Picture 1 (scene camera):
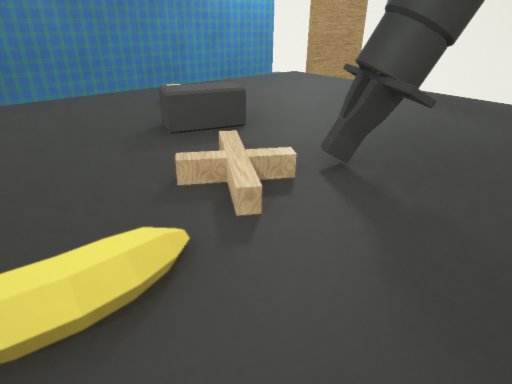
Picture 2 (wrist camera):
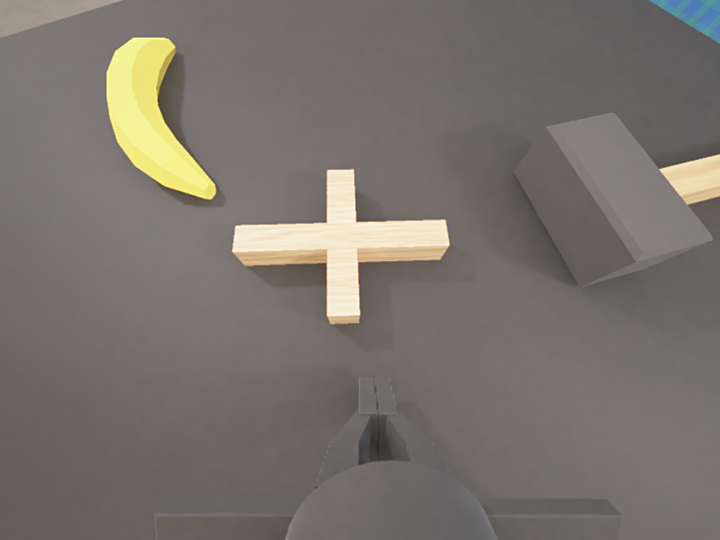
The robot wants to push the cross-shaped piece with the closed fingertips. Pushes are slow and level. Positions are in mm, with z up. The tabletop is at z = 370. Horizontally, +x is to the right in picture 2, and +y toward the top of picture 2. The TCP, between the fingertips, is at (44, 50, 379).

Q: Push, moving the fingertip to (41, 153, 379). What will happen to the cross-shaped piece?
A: It slides, and turns counterclockwise by about 25° (seen from above).
